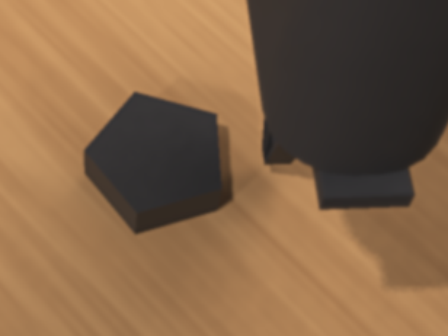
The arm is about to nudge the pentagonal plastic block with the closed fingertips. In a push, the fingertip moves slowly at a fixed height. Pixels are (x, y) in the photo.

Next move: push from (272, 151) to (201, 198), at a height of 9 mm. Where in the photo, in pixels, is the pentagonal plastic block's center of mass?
(157, 161)

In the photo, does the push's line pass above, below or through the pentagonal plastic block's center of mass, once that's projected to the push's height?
Below it

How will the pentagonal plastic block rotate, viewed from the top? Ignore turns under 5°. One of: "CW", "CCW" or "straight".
CW
